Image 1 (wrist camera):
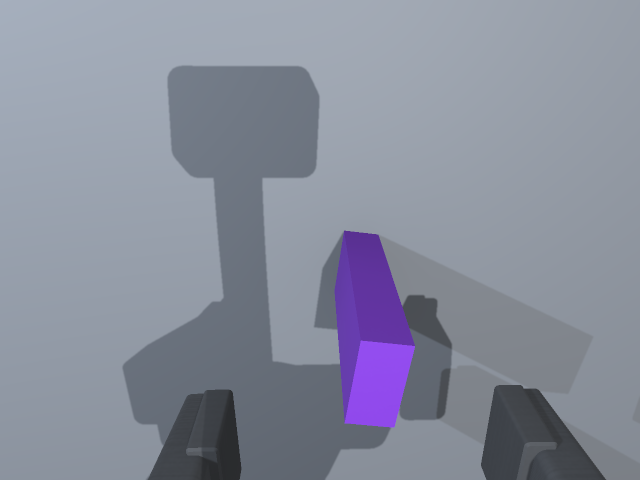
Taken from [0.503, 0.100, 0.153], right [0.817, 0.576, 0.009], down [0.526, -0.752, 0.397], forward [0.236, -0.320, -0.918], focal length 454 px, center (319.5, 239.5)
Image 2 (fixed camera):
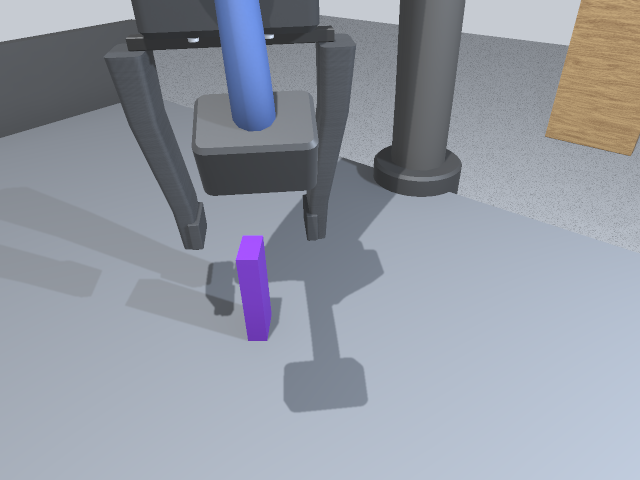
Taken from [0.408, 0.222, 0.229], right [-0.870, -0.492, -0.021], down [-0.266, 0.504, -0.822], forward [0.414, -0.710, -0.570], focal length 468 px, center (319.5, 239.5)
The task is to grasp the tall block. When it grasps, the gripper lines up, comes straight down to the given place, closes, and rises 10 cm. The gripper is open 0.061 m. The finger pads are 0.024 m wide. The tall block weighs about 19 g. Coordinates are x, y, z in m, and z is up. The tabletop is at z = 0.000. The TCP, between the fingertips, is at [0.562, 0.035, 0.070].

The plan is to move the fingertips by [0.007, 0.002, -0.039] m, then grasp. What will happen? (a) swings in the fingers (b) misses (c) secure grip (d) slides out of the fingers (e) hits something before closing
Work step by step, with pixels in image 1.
Open fingertips: [277, 343] and [465, 340]
Their height above the table: 0.031 m
Way in: clear.
The fingers overlap it by 0.036 m from their tips.
Width at the pads: 0.013 m
Once gripped, the pads press on it head-on.
Weight: about 19 g
Center of mass: [364, 311], 0.009 m horizontally from the middle of where it's gripped
The pads can hold that.
Answer: c
